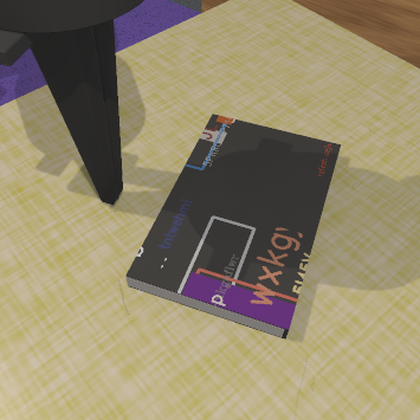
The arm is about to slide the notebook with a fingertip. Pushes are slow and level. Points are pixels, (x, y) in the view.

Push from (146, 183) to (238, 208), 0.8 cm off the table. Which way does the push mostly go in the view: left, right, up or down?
right

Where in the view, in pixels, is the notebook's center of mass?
(243, 209)

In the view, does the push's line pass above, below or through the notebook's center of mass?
Through it

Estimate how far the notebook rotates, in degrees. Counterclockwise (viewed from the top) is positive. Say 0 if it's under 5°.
0
